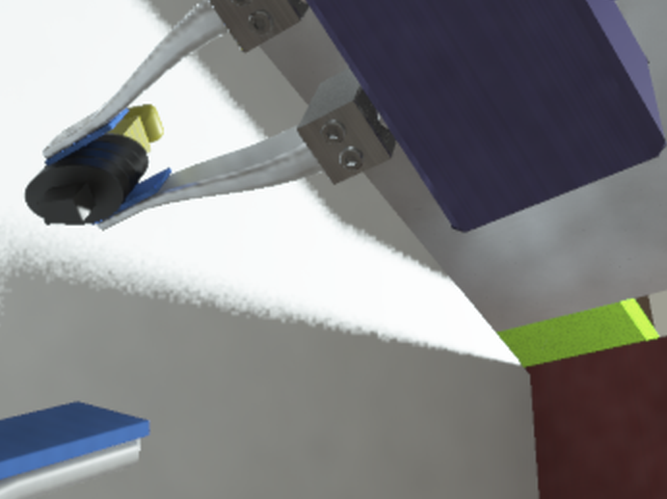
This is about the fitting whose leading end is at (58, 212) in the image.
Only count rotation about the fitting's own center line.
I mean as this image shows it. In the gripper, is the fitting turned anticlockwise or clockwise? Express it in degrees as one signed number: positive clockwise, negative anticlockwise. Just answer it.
17.7
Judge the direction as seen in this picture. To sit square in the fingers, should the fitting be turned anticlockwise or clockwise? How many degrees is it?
Anticlockwise, 17.7°
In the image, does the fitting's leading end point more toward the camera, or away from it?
Toward
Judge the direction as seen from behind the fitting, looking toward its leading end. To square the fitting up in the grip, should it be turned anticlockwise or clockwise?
Clockwise
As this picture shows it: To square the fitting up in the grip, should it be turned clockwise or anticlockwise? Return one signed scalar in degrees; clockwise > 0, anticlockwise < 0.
-17.7
